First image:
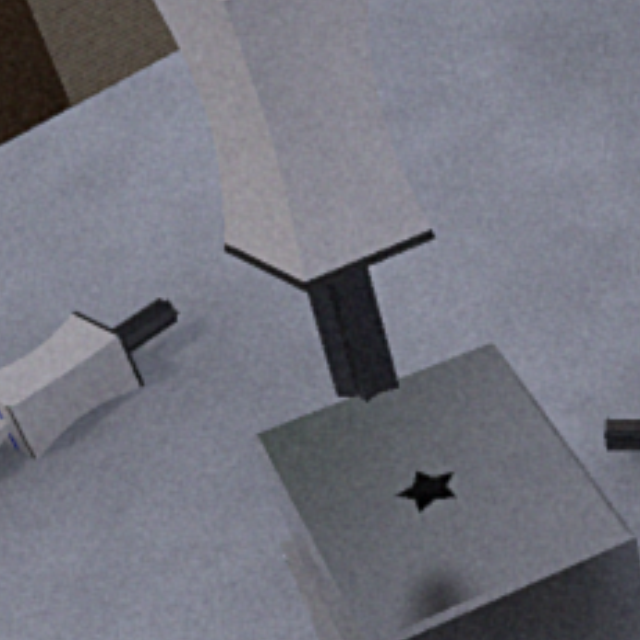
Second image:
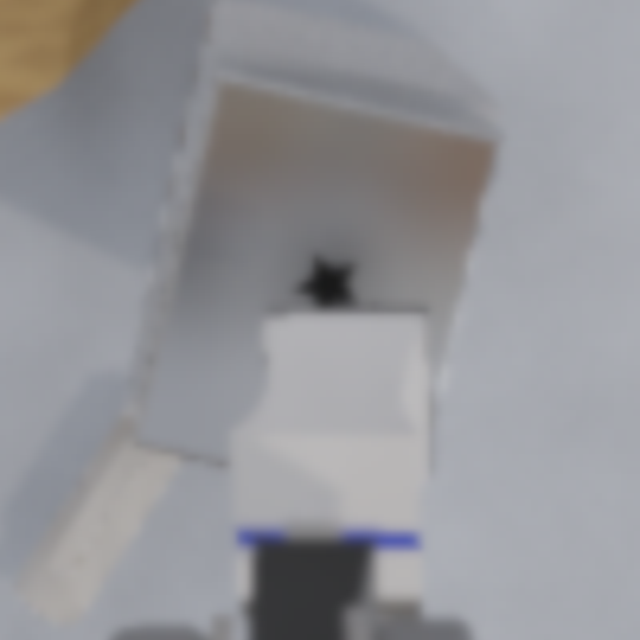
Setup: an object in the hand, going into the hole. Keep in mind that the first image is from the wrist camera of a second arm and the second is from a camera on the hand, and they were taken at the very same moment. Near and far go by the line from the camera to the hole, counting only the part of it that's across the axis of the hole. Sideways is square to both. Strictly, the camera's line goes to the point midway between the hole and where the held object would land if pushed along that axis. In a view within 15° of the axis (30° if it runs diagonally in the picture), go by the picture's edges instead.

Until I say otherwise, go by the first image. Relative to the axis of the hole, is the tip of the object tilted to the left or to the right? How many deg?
2 degrees left
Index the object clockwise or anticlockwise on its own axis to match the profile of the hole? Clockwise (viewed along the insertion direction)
clockwise
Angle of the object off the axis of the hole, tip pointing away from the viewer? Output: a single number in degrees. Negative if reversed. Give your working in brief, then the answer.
If it were straight, the object would be seen about 53° from end-on
It's seen about 64° from end-on
Its tail end leans 64 - 53 = 11° away from the viewer, so its tip points toward the viewer
Answer: -11
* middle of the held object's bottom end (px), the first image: (369,388)
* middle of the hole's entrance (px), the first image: (428,489)
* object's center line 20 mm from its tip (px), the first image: (317,200)
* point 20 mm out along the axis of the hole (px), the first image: (381,340)
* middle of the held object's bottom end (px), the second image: (359,327)
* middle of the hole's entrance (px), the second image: (328,286)
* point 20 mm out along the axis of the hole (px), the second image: (337,328)
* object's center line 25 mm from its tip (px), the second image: (341,437)
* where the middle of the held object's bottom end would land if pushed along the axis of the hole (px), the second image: (351,297)
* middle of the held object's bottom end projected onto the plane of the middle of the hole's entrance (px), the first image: (404,495)
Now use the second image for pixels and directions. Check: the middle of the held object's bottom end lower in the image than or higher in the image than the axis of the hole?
lower
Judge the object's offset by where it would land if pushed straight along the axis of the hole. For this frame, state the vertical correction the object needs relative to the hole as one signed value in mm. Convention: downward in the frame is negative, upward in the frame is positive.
+1.1 mm
